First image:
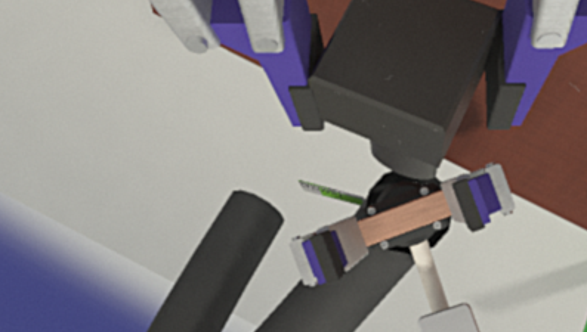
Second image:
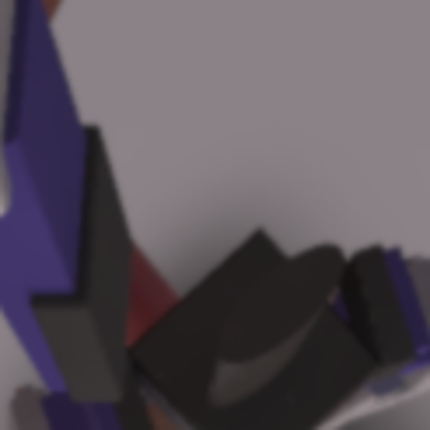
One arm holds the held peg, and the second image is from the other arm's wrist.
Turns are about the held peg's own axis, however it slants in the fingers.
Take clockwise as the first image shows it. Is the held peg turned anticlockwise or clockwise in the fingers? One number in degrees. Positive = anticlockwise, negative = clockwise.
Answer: -23.8
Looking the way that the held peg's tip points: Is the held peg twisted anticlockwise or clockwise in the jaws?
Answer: Clockwise
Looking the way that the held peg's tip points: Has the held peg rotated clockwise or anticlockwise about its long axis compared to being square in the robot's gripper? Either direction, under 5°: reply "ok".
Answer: Clockwise
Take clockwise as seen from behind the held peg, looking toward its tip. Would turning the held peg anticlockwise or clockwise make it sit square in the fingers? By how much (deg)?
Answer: 23.8° anticlockwise
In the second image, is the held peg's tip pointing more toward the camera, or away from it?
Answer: Toward
